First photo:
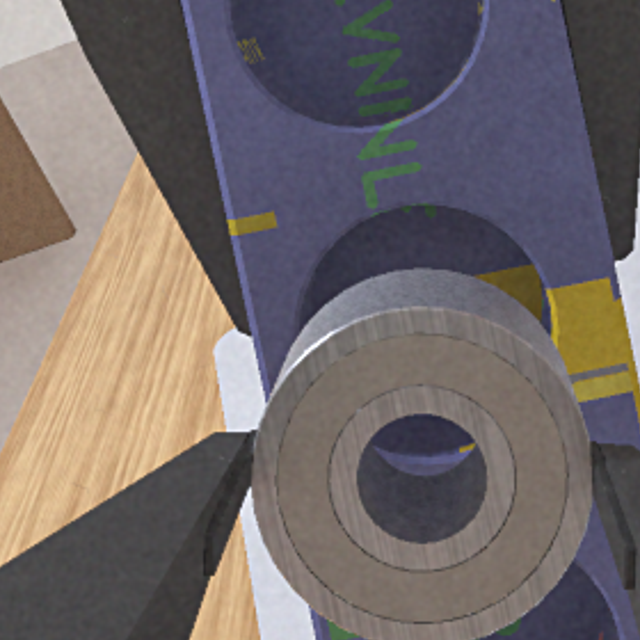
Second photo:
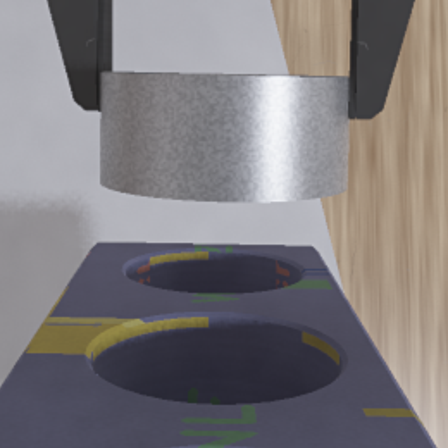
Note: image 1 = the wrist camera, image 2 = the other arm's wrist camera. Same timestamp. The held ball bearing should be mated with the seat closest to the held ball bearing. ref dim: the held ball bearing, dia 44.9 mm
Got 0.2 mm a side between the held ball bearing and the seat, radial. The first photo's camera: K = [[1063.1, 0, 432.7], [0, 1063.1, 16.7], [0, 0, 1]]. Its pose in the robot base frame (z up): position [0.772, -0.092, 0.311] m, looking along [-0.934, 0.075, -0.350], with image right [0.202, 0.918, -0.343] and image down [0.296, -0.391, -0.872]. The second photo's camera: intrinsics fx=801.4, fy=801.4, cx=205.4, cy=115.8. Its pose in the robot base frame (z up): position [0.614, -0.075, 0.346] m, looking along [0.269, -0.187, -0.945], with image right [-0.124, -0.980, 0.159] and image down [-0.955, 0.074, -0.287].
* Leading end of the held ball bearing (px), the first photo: x=424, y=418
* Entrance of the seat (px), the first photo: x=425, y=332
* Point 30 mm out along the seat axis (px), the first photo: x=423, y=394
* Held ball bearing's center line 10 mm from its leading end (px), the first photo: x=423, y=446
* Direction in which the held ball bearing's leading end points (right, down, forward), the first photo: [0.00, -0.01, 1.00]
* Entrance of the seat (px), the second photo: x=216, y=350
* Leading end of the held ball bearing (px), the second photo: x=223, y=182
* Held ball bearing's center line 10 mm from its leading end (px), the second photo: x=224, y=128
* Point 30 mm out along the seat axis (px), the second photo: x=219, y=185
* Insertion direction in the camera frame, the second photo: [-0.02, 1.00, 0.06]
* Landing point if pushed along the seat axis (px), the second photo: x=219, y=343
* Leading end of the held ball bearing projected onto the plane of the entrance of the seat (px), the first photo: x=426, y=353
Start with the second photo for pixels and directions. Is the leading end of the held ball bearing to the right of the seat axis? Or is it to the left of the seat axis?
Right
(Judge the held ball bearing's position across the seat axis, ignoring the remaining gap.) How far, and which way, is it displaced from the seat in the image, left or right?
0.6 mm right
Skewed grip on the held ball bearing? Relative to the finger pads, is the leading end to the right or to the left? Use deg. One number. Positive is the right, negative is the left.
0
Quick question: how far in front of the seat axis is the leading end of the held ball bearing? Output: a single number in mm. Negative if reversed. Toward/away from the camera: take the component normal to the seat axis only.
-3.6
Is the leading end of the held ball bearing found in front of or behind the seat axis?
Behind
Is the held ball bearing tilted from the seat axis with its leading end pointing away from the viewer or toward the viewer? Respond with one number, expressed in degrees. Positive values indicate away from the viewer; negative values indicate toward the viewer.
0
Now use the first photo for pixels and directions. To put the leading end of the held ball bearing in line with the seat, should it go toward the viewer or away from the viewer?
Toward
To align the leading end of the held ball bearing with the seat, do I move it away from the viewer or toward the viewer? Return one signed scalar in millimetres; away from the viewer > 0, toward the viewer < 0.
-3.6
